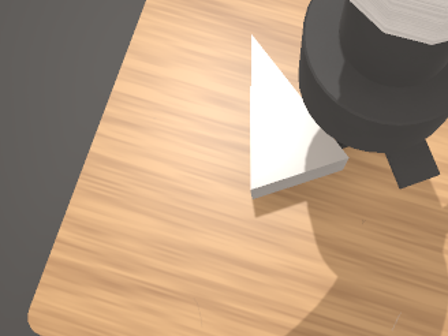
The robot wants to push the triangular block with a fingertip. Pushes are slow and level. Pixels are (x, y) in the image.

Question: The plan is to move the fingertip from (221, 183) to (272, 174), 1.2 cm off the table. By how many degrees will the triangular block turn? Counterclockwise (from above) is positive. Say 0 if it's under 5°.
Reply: 24
